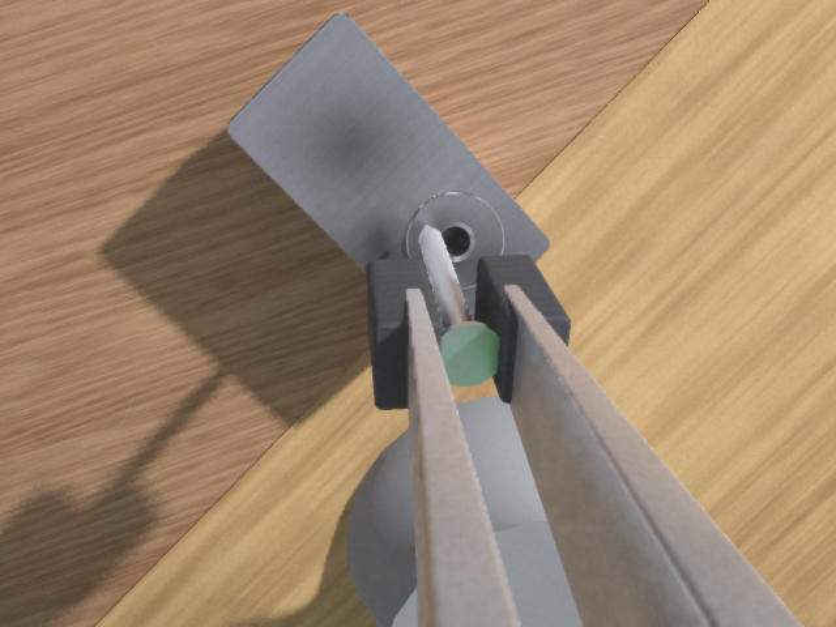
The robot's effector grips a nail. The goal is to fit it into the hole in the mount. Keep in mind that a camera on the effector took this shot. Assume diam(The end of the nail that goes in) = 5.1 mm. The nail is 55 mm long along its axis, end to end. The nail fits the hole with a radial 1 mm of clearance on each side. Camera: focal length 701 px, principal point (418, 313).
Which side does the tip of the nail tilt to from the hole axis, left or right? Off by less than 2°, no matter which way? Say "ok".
ok
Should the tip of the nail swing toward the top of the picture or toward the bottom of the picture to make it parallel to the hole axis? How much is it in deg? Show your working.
Tip at (426, 226)
50 mm back along its center line: (462, 339)
If it were straight, that would be at (459, 260)
The difference has a component of 81.4 px toward the bottom of the picture
At about 6.29 px/mm, that's 81.4 / 6.29 = 12.9 mm
Its tail end leans asin(12.9 / 50) = 15° that way, so its tip points toward the top of the picture
Answer: down, 15°
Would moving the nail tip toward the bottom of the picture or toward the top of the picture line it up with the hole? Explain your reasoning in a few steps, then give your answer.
Tip at (426, 226), hole at (455, 242)
Gap along the axis ≈ 5.6 mm
Pushed straight in, it lands at (423, 223)
Its miss has a component of 18.6 px toward the top of the picture
Scale that way ≈ 4.34 px/mm
Offset = 18.6 / 4.34 = 4.3 mm
Answer: down
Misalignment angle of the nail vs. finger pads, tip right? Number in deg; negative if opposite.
0
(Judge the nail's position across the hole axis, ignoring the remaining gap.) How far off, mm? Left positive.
7.5 mm
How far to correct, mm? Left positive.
-7.5 mm
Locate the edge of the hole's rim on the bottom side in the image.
(455, 257)
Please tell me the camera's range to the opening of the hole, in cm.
16.3 cm
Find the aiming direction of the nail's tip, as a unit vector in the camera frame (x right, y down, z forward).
[-0.11, -0.47, 0.88]
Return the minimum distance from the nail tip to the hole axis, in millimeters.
8.6 mm
